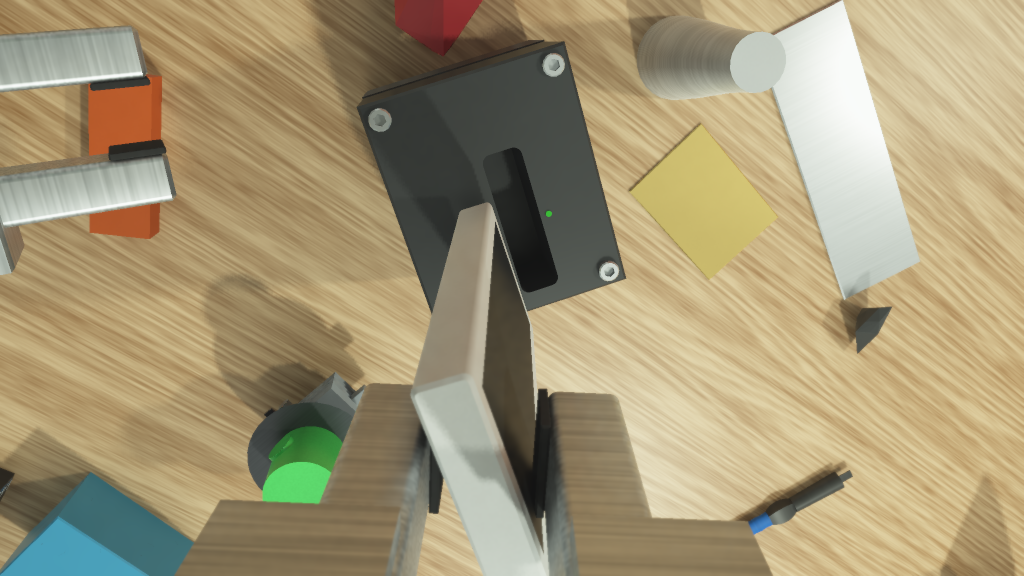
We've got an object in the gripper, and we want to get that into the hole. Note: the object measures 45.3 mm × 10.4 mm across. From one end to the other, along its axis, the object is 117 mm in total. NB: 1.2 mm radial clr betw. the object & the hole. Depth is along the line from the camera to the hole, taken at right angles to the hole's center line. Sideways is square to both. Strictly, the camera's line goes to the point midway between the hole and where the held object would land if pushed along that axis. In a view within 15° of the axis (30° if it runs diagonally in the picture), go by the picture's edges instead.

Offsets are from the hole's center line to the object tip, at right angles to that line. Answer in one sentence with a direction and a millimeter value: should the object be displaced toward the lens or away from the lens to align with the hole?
It should be displaced 8.2 mm toward the lens.

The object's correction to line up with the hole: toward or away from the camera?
Toward

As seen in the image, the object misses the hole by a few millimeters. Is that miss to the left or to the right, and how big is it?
To the left, 14.1 mm

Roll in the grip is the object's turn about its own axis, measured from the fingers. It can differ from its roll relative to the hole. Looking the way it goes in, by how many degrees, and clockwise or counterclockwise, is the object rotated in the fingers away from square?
It's rotated 21° counterclockwise away from square.

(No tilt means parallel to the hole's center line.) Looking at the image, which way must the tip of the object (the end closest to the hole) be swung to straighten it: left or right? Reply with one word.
left

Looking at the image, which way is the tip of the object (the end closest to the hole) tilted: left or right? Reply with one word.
right

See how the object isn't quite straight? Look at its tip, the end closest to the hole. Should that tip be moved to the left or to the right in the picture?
Left
